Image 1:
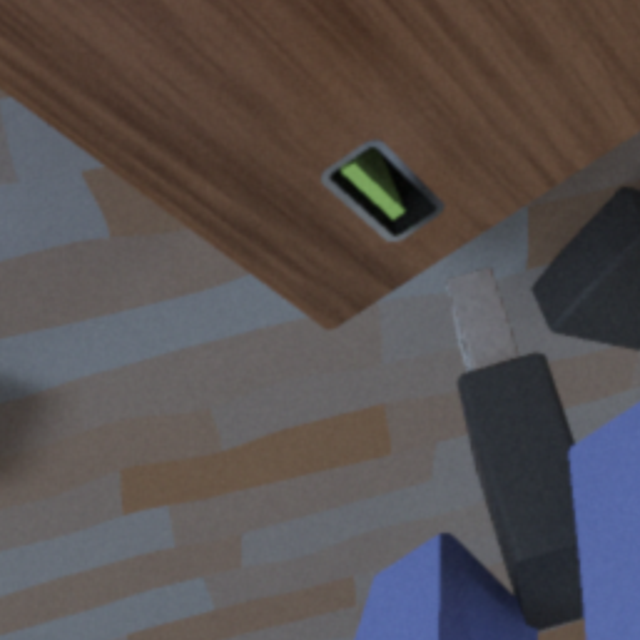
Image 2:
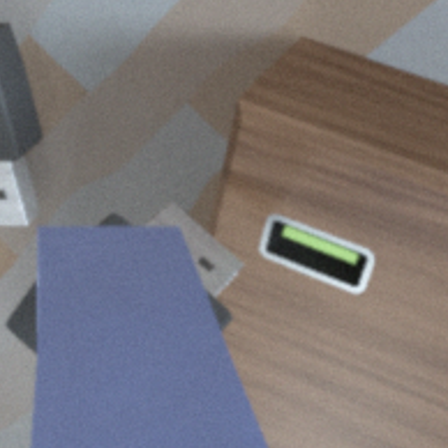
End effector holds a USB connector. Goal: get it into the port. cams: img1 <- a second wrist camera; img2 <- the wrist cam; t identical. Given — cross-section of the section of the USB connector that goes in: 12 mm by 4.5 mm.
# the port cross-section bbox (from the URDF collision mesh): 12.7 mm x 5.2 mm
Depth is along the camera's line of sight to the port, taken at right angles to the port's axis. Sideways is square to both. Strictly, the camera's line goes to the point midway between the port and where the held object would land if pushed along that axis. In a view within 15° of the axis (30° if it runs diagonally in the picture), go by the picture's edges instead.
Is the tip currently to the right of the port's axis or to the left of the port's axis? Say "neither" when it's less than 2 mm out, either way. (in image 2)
Left
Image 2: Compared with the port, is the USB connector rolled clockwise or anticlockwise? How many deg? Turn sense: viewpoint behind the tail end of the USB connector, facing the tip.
Clockwise, 22 degrees
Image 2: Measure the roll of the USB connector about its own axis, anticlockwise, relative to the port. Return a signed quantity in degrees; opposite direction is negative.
-22
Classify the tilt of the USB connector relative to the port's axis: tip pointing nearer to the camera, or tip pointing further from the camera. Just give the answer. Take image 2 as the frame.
Further
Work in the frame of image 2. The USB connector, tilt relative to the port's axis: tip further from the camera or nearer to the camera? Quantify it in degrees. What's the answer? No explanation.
Further, 5 degrees
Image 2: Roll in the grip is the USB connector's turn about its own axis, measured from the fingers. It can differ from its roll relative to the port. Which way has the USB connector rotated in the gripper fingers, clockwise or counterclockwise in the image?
Clockwise
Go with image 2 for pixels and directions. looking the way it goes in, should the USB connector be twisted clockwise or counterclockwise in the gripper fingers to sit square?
counterclockwise
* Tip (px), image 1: (474, 305)
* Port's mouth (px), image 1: (384, 193)
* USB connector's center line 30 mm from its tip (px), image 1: (560, 577)
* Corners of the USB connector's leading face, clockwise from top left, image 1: (444, 277), (490, 264), (501, 331), (458, 343)
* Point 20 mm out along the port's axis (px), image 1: (455, 362)
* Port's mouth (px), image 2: (315, 253)
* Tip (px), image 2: (198, 243)
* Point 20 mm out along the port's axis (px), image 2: (253, 336)
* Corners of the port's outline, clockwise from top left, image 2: (273, 218), (369, 255), (358, 289), (264, 251)
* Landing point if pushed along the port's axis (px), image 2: (221, 218)
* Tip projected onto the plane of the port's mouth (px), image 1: (450, 251)
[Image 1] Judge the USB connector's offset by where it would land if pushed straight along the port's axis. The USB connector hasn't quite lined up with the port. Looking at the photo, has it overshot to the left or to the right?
It has overshot to the right.
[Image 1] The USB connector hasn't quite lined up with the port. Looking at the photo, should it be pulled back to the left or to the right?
It should be pulled back to the left.
